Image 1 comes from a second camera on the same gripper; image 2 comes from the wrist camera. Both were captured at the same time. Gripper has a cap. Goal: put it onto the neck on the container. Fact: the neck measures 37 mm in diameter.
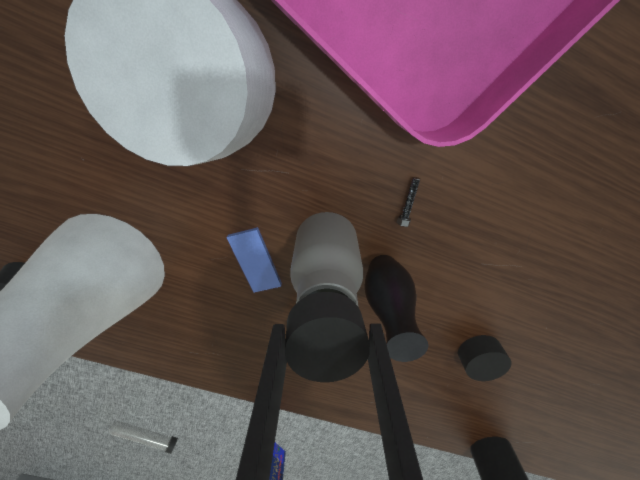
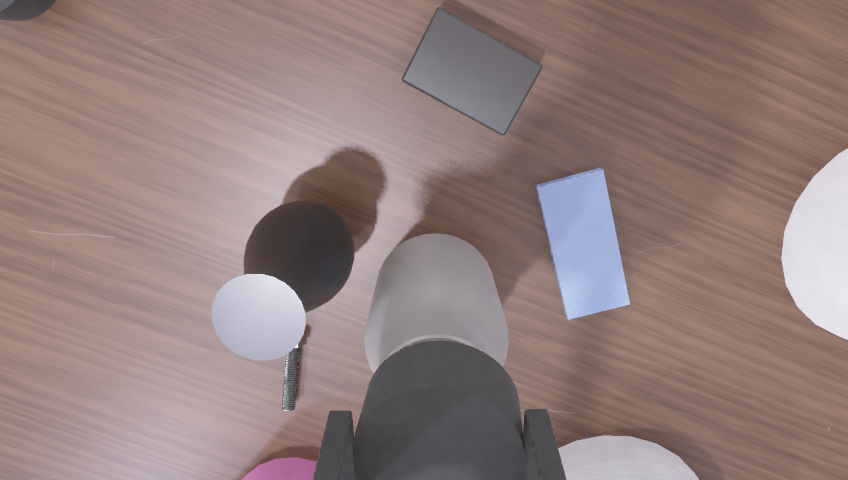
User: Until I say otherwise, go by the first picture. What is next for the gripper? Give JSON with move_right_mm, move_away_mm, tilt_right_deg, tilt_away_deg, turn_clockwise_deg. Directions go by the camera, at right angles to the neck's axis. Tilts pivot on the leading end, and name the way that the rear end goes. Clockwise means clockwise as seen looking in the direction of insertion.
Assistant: {"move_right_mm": 1.2, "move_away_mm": -1.6, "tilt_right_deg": -4, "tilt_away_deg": 5, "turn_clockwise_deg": 0}
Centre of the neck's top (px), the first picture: (326,309)
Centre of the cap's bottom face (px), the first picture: (324,323)
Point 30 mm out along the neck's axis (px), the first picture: (327,350)
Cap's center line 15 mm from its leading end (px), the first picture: (326,342)
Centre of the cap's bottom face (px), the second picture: (442,406)
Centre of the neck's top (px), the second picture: (437,392)
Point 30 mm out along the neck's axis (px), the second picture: (438,456)
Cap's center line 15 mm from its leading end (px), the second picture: (439,443)
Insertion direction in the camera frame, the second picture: [0.01, -0.28, 0.96]
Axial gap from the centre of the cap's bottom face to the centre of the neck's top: 10.0 mm
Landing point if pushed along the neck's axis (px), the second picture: (441,388)
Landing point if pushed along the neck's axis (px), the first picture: (324,311)
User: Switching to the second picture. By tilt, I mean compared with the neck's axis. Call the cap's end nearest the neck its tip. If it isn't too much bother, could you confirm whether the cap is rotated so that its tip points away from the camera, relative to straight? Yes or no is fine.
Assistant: No
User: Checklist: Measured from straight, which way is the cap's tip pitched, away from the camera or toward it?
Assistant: The tip is pitched 4.9° toward the camera.
